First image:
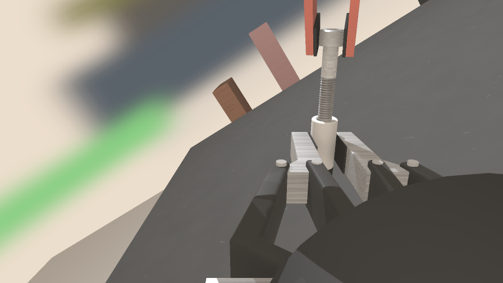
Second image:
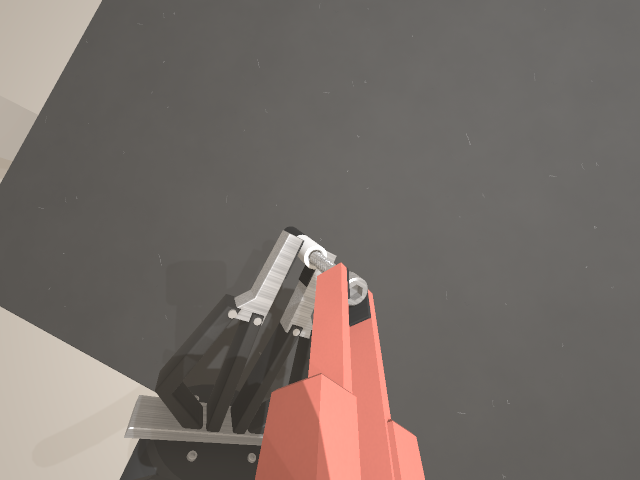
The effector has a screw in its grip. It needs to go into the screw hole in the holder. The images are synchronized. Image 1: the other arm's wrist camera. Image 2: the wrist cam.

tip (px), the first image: (324, 118)
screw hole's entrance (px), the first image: (324, 118)
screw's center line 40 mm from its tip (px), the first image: (331, 43)
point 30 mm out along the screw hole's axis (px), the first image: (329, 63)
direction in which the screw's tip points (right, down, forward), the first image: [0.01, 0.92, 0.39]
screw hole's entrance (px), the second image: (316, 257)
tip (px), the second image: (316, 257)
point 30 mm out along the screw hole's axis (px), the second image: (338, 277)
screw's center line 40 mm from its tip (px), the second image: (347, 285)
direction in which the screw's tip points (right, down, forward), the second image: [-0.36, -0.24, 0.90]
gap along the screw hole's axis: 0.1 mm
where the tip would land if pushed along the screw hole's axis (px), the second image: (316, 257)
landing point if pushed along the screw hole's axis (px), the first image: (324, 118)
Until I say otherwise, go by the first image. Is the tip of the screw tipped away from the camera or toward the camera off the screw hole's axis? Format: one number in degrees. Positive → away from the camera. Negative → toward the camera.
0
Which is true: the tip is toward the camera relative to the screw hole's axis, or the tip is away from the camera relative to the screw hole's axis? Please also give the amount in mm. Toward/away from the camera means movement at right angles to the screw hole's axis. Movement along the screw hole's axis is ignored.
0.0 mm
